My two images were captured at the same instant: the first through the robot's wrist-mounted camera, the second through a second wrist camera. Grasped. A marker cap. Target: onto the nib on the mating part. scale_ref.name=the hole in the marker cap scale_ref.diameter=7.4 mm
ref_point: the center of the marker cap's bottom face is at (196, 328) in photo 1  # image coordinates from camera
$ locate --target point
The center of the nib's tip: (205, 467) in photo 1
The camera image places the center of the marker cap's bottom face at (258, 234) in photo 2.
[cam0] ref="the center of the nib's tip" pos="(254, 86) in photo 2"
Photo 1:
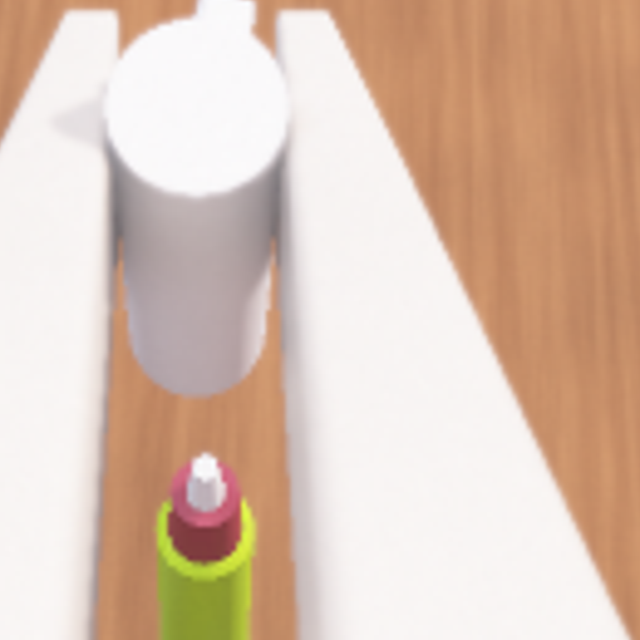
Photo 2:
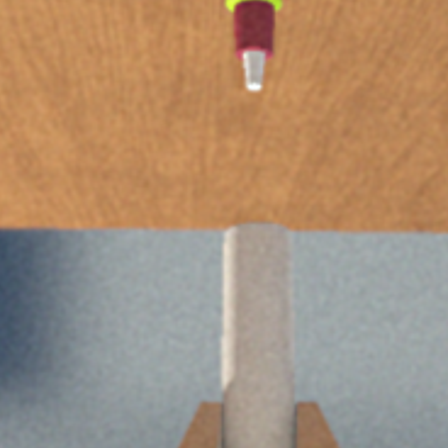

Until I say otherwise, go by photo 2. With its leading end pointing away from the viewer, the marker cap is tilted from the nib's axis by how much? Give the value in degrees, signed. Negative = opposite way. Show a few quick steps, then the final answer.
If it were straight, the marker cap would be seen about 79° from end-on
It's seen about 67° from end-on
Its rear end leans 79 - 67 = 12° toward the viewer, so its leading end points away from the viewer
Answer: +12
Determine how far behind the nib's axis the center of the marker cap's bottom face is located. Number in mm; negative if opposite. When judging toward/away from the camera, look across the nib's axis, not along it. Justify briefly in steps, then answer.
Photo 2: leading end at (258, 234), nib at (254, 86)
Photo 1: leading end at (196, 328), nib at (205, 467)
Let g be the gap along the axis, d the offset away from photo 2's camera, and s the offset to the right in photo 2
s ≈ 0.7 mm
In photo 2 it looks 21.3 mm out along the axis: 0.94 g + 0.33 d = 21.3
In photo 1 it looks 9.7 mm out along the axis: 0.38 g + 0.92 d - 0.01 s = 9.7
Solving: g = 22.2 mm, d = 1.4 mm
Answer: +1.4
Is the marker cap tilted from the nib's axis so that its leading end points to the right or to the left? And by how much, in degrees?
0°
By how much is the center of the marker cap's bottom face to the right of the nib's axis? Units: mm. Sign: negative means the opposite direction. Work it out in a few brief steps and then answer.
Leading end at (258, 234), nib at (254, 86)
Gap along the axis ≈ 22.1 mm
Pushed straight on, it lands at (258, 89)
Its miss has a component of 4.6 px to the right
Scale that way ≈ 6.68 px/mm
Offset = 4.6 / 6.68 = 0.7 mm
Answer: +0.7
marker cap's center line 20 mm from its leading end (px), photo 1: (196, 252)
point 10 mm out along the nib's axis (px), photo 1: (205, 415)
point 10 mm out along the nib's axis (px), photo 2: (254, 151)
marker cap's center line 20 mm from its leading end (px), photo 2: (258, 365)
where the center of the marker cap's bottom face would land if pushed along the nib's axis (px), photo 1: (196, 451)
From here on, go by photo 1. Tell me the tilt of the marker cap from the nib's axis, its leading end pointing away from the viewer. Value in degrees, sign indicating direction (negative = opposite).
+12
